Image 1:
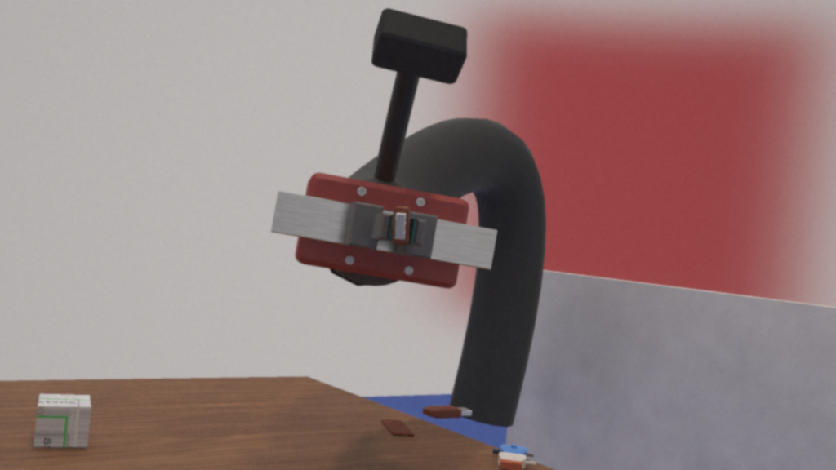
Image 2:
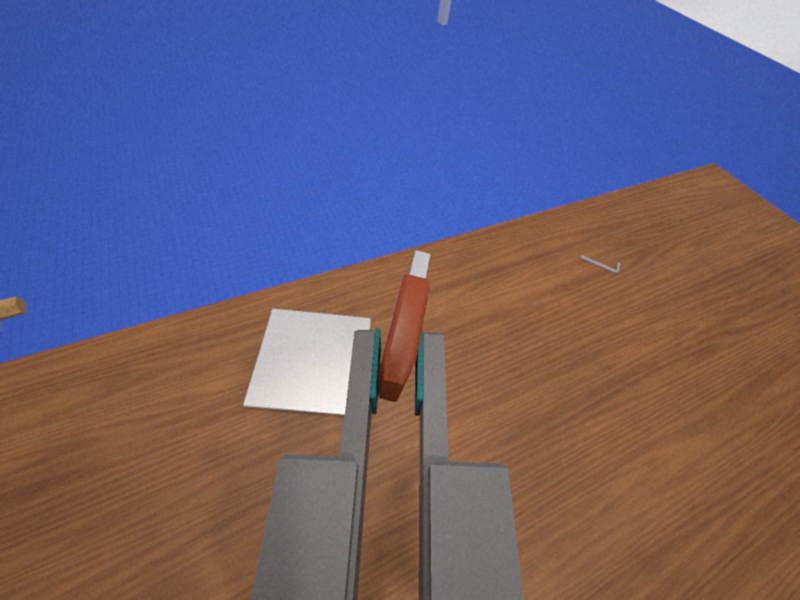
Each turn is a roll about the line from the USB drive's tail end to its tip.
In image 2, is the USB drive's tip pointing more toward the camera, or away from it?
Away
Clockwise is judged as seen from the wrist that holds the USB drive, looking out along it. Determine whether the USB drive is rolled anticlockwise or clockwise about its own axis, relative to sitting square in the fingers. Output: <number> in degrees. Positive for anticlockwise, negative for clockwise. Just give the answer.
-8.1
